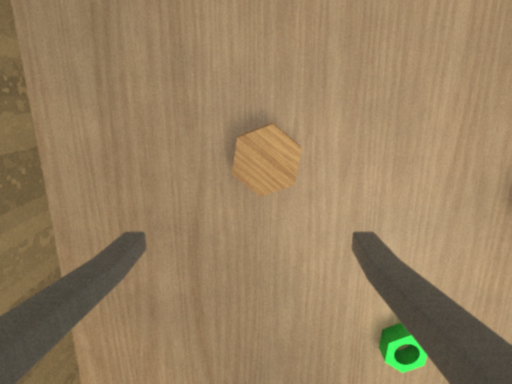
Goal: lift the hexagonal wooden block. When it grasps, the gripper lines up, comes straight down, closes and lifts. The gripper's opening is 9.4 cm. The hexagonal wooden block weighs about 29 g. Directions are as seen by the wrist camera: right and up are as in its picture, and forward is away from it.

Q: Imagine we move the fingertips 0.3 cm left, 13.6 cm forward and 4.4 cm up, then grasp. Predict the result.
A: It's held firmly, and lifts cleanly.
